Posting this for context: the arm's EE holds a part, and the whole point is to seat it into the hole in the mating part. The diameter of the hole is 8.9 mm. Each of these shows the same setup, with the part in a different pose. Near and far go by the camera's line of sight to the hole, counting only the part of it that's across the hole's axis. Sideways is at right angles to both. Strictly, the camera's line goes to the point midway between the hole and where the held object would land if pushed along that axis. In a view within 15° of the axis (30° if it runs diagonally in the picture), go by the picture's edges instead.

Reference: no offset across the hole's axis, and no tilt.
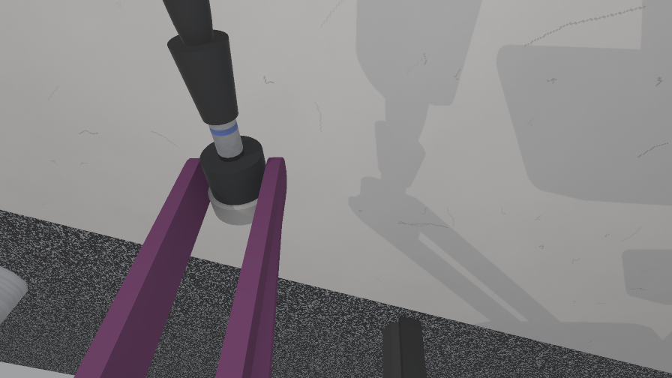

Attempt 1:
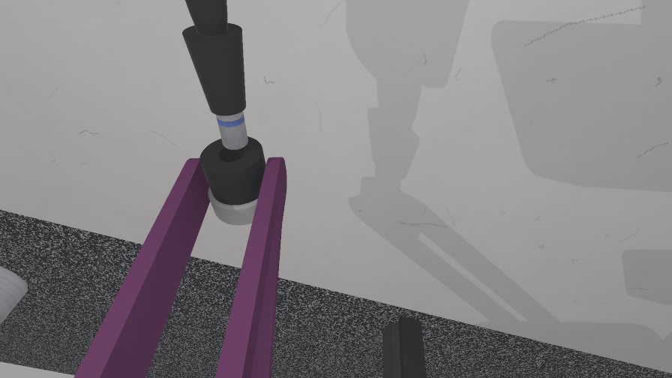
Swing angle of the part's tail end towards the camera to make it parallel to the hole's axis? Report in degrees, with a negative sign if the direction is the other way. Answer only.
1
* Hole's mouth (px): [231, 153]
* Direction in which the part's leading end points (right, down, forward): [-0.02, 0.75, 0.67]

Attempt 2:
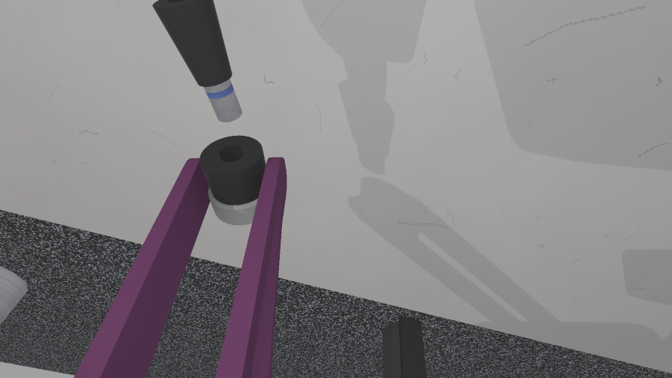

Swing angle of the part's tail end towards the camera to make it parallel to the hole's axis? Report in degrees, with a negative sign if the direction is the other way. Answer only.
3
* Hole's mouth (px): [231, 153]
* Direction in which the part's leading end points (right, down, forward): [0.14, 0.72, 0.68]

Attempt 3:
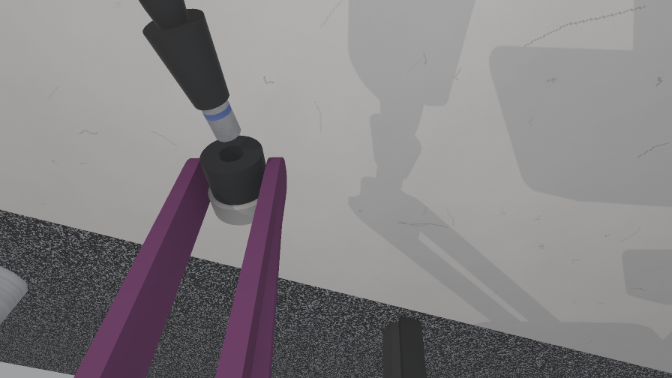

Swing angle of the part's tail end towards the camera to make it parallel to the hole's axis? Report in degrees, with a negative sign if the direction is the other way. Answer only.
-2
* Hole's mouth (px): [231, 153]
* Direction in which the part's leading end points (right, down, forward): [0.15, 0.65, 0.75]

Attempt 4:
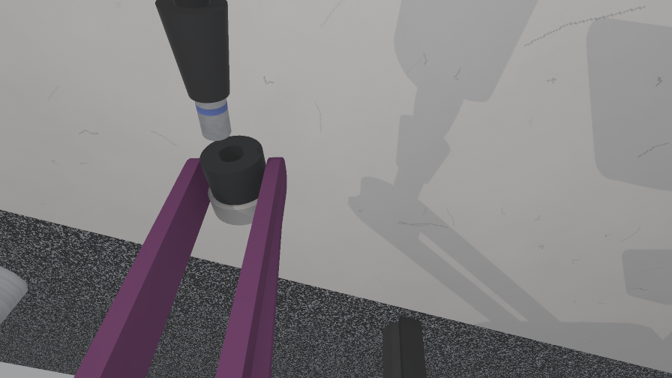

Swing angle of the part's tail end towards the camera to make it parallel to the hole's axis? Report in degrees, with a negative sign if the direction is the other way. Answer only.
-3
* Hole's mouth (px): [231, 153]
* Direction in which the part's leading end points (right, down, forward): [-0.09, 0.71, 0.70]

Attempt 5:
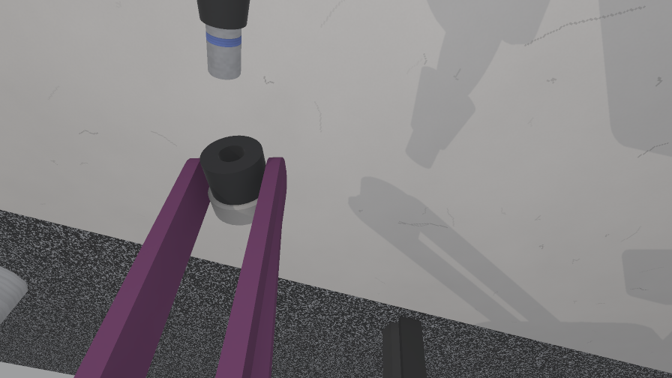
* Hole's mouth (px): [231, 153]
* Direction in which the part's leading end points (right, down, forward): [-0.20, 0.71, 0.67]

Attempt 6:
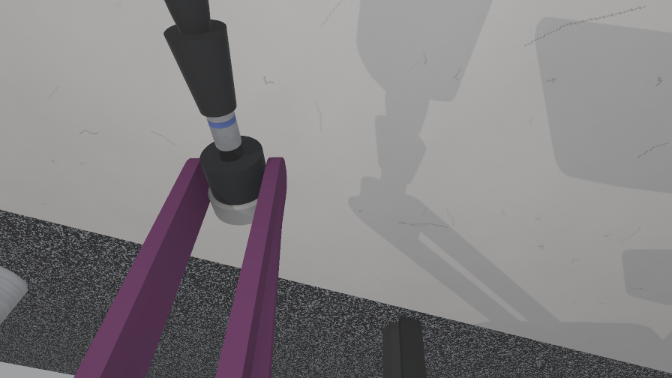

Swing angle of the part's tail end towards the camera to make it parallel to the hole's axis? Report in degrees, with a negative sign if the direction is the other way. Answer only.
0
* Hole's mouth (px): [231, 153]
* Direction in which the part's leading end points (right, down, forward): [0.02, 0.72, 0.70]

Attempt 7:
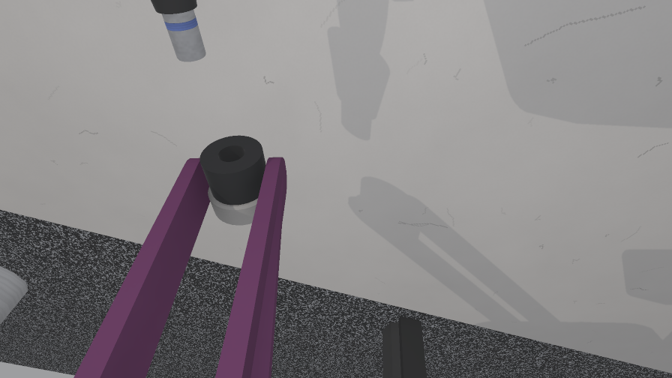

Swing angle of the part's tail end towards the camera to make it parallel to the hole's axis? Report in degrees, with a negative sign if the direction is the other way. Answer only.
0
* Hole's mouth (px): [231, 153]
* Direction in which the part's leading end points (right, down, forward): [0.02, 0.72, 0.70]
